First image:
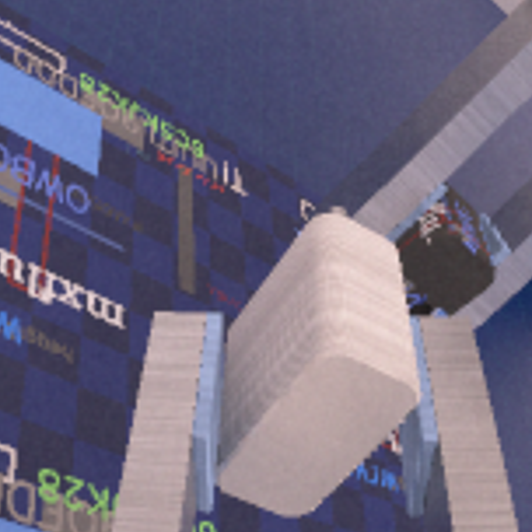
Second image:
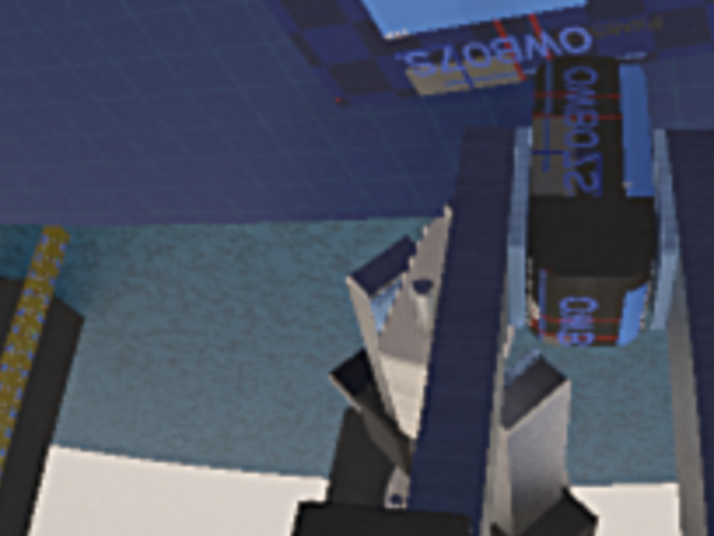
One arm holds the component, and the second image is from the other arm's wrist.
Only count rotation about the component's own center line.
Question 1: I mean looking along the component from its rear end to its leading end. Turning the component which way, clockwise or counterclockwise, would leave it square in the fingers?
Counterclockwise
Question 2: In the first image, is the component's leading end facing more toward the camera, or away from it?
Away
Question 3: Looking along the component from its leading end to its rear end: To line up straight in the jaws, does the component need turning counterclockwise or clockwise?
Clockwise
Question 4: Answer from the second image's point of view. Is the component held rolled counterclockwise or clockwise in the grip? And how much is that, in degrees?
30.4° counterclockwise
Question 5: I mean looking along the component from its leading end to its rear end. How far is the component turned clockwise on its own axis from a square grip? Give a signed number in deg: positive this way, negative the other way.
-30.4
